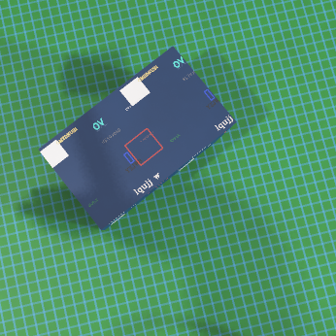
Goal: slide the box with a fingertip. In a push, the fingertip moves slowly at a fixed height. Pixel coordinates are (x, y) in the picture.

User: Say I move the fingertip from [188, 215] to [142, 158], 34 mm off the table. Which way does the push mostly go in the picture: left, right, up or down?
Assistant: up

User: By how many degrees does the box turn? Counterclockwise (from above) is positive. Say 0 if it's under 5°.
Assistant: 0
